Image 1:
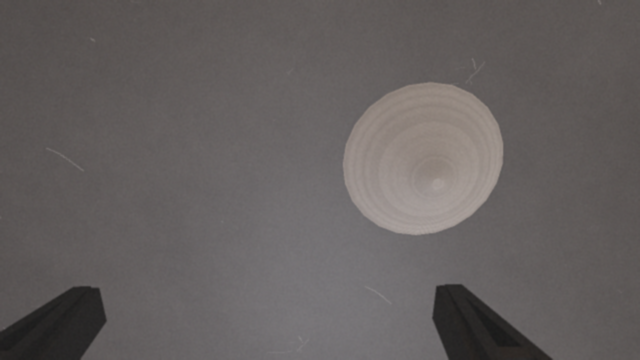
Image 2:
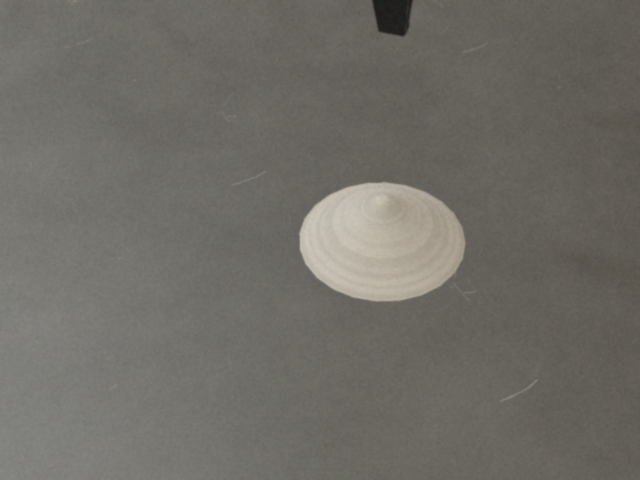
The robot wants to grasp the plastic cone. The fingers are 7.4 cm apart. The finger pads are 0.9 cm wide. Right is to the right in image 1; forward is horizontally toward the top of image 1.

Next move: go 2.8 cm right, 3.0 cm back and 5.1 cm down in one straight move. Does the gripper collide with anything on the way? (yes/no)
no
